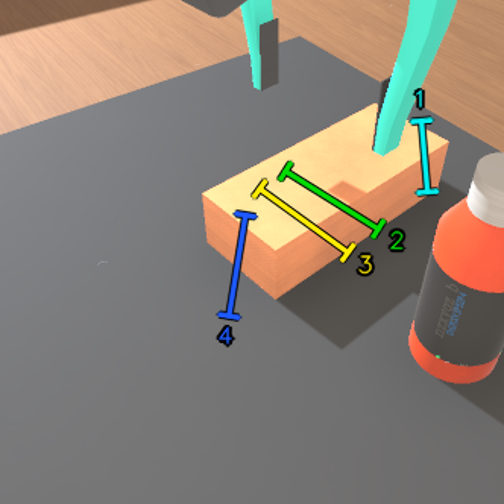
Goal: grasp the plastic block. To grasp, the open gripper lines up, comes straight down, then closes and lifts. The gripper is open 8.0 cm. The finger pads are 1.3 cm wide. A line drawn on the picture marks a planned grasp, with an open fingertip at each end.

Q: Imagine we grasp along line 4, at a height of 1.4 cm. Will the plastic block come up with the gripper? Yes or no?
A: No
